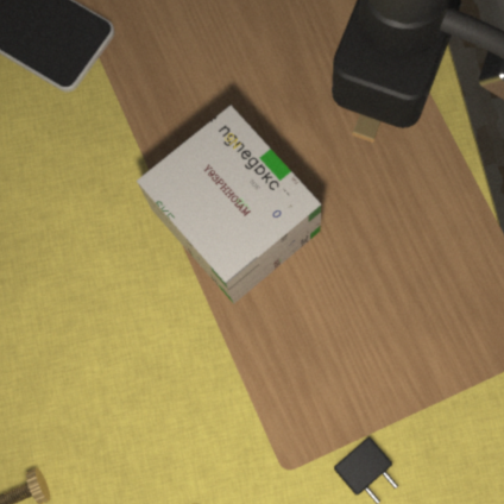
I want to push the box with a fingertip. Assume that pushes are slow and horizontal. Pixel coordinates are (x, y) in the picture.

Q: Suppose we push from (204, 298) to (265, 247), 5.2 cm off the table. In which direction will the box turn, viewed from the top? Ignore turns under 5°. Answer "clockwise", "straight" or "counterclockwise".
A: counterclockwise
